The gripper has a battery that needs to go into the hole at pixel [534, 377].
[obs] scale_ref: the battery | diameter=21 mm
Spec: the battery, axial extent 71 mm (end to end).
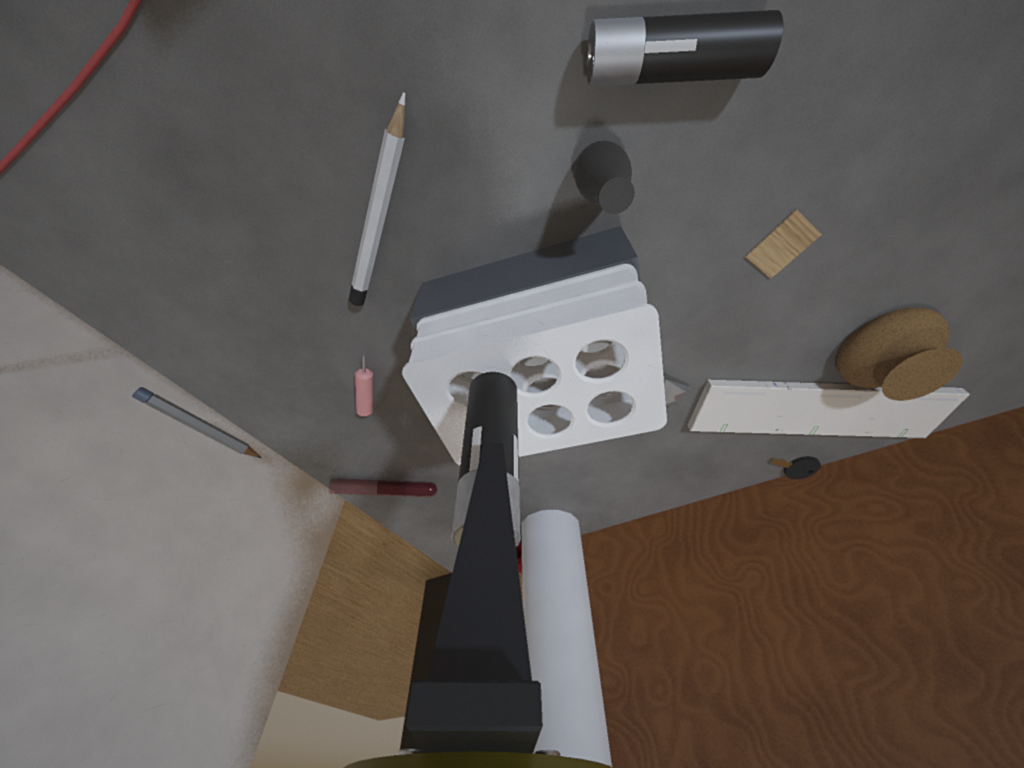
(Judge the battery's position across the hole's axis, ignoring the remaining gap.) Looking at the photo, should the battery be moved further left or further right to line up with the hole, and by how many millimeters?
Further right, 18 mm
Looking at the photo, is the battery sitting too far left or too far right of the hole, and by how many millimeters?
Too far left, 18 mm
